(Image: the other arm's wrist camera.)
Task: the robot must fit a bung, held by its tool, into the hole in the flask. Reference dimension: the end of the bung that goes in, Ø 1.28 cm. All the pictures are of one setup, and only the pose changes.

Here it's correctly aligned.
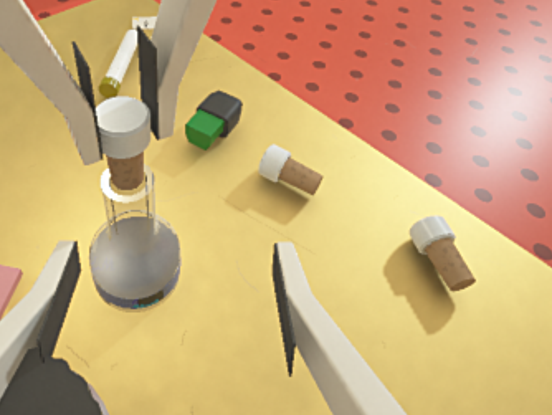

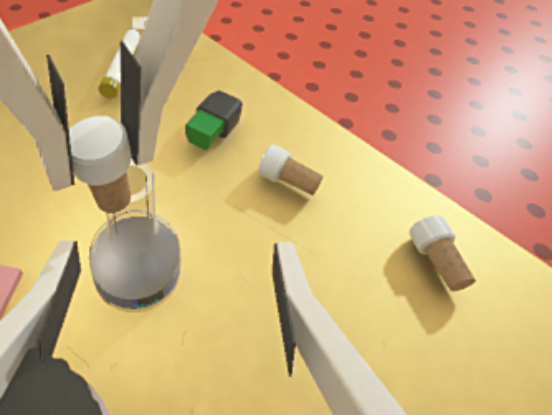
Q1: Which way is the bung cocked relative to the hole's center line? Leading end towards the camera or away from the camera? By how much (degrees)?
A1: away, 2°

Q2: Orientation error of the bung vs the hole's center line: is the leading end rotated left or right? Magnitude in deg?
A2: right, 5°

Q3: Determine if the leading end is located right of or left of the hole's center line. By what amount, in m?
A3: left, 0.0055 m

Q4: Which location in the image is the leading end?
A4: (113, 197)

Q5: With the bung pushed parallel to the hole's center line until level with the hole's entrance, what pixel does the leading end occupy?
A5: (115, 207)

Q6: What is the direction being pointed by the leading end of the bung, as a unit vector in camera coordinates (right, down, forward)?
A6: [0.04, 0.67, 0.74]
